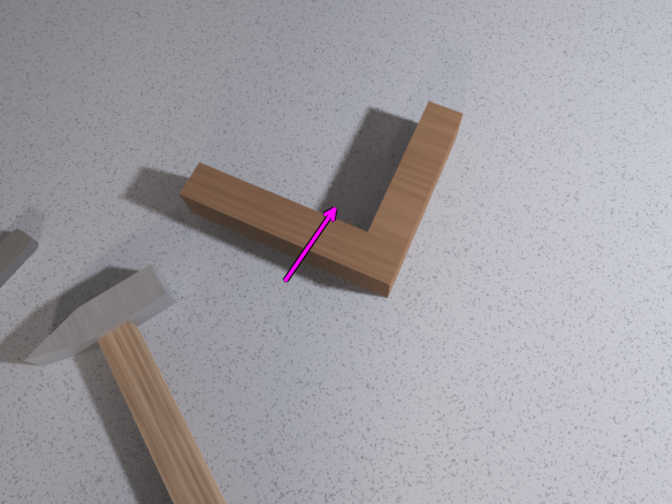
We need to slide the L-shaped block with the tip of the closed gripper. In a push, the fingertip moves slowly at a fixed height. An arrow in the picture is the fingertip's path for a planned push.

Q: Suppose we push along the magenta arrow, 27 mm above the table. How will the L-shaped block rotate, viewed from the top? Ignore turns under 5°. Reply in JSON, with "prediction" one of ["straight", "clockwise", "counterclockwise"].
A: {"prediction": "straight"}
